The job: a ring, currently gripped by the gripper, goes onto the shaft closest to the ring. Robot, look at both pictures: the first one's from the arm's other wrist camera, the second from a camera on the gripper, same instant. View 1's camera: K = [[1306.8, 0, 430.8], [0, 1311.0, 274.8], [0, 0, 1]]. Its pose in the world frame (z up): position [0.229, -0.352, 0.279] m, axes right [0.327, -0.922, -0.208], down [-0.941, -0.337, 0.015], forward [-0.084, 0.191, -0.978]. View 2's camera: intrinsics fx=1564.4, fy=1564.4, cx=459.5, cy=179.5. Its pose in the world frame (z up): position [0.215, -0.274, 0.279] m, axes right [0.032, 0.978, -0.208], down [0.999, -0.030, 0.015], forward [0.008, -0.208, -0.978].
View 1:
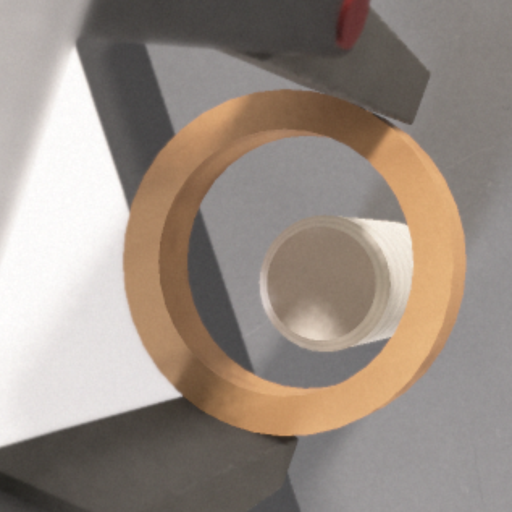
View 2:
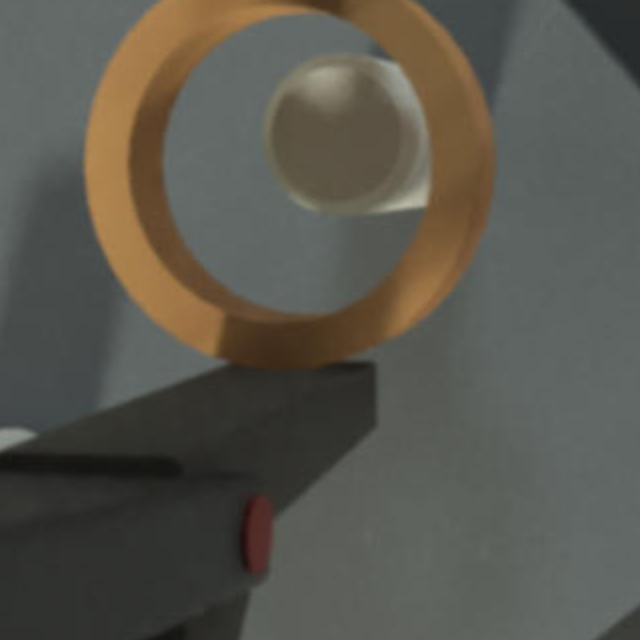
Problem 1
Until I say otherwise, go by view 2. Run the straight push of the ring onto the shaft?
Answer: Yes. It's lined up and straight, so guide it straight on.
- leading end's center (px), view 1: (305,262)
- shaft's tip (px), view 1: (320,283)
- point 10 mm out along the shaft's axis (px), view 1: (292,285)
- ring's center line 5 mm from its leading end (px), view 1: (290,262)
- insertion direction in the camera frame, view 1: [0.21, -0.01, 0.98]
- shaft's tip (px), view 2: (336,134)
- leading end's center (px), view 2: (304,163)
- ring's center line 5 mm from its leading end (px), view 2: (285,163)
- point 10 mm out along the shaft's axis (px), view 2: (302,132)
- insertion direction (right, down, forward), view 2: [0.21, -0.01, 0.98]
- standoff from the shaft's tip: 9 mm
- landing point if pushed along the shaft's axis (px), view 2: (334,163)
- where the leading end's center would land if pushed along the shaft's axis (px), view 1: (330,261)
